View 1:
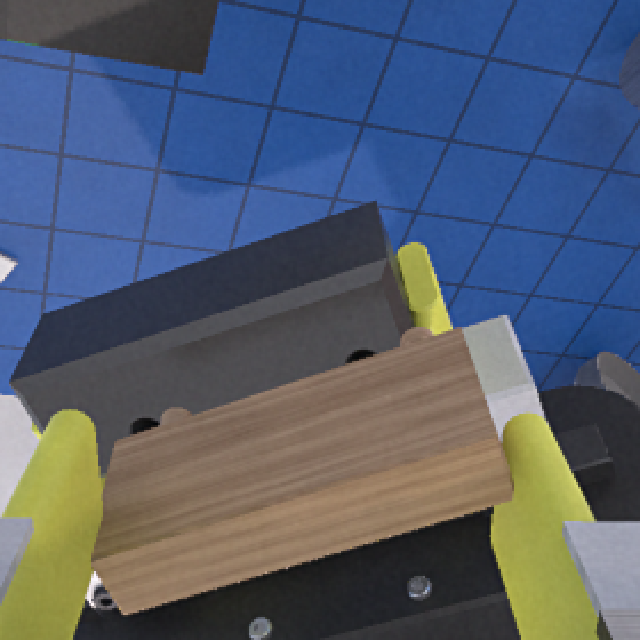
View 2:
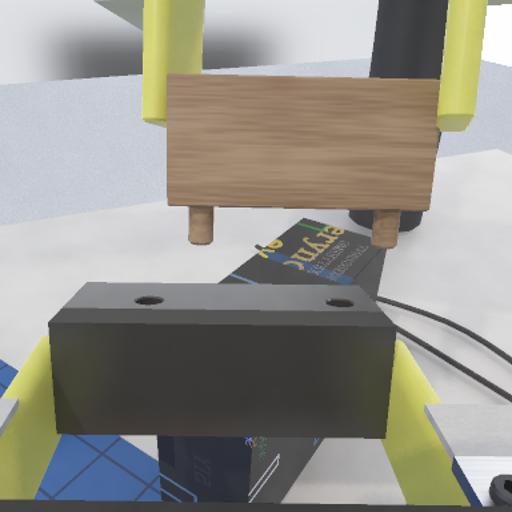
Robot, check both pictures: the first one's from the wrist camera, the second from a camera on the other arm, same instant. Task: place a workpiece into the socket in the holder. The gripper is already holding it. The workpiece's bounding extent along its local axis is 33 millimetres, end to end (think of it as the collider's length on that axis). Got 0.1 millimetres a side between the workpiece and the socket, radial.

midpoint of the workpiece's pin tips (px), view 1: (294,380)
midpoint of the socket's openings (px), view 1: (252,399)
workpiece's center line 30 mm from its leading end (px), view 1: (298,515)
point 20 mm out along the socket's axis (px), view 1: (247,475)
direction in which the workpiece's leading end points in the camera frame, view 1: [-0.02, -0.51, 0.86]
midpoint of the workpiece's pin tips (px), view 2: (292,245)
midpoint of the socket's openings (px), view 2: (244,301)
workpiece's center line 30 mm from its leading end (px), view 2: (301,94)
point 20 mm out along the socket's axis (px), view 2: (246,202)
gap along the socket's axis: 10 mm
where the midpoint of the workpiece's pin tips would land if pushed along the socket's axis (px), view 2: (290,292)
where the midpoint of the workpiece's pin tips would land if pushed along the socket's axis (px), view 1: (294,345)

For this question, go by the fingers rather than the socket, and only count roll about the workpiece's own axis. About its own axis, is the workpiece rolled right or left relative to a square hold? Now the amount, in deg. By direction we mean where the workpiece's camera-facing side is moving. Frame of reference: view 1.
left, 21 deg

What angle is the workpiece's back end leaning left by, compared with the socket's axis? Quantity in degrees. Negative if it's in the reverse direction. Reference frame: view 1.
-1

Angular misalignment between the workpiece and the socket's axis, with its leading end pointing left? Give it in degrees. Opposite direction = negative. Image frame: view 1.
1

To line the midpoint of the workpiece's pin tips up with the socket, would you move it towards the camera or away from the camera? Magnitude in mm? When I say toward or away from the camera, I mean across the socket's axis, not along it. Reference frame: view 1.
away, 11 mm

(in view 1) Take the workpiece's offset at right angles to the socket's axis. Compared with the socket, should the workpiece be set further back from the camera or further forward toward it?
Further back

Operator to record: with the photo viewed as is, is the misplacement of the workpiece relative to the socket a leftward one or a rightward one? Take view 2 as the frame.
Rightward
